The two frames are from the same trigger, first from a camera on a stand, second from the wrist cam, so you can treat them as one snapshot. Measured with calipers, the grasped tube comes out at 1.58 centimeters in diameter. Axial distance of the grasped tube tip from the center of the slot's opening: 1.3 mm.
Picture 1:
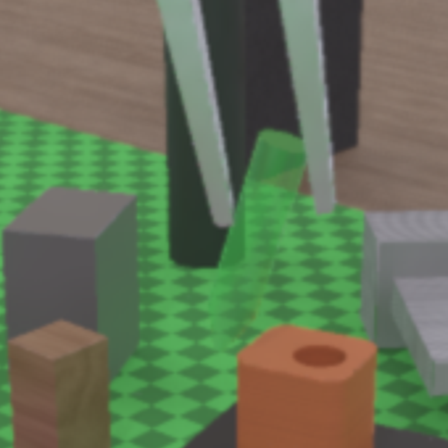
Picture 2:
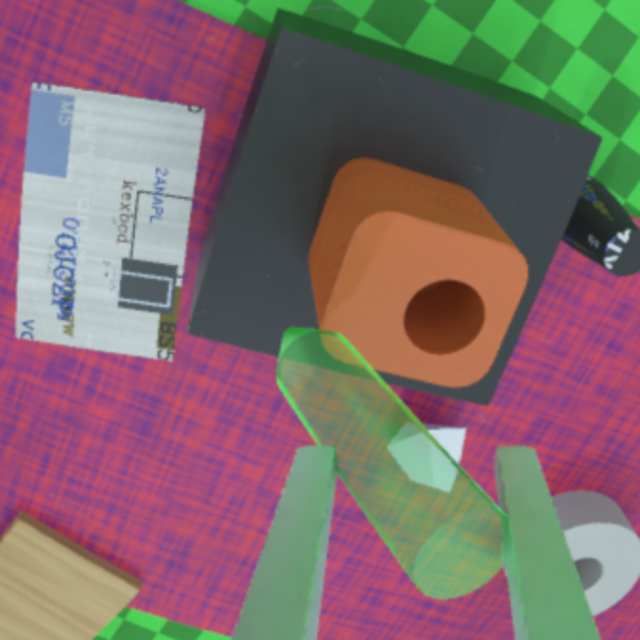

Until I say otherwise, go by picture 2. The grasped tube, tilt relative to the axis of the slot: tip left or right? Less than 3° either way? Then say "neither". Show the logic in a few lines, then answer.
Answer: Tip at (292,335)
50 mm back along its center line: (396,471)
If it were straight, that would be at (308,482)
The difference has a component of 86.9 px right
At about 6.52 px/mm, that's 86.9 / 6.52 = 13.3 mm
Its rear end leans asin(13.3 / 50) = 15° that way, so its tip points left
=> left
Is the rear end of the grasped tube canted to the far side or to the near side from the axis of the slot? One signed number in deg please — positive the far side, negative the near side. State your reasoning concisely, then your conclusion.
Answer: If it were straight, the grasped tube would be seen about 27° from end-on
It's seen about 32° from end-on
Its rear end leans 32 - 27 = 5° to the far side, so its tip points to the near side
=> 5
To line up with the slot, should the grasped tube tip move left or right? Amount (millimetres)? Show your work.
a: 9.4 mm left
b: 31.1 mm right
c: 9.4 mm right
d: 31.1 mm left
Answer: Tip at (292,335), slot at (444,317)
Gap along the axis ≈ 1.3 mm
Pushed straight in, it lands at (291,332)
Its miss has a component of 151.5 px left
Scale that way ≈ 4.87 px/mm
Offset = 151.5 / 4.87 = 31.1 mm
=> b
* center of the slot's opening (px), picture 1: (319,356)
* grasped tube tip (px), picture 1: (219,348)
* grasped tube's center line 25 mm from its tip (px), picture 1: (241,279)
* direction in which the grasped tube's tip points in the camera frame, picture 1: [-0.29, 0.86, 0.42]
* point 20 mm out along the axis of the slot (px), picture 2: (466,363)
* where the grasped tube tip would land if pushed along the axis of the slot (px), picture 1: (219,352)
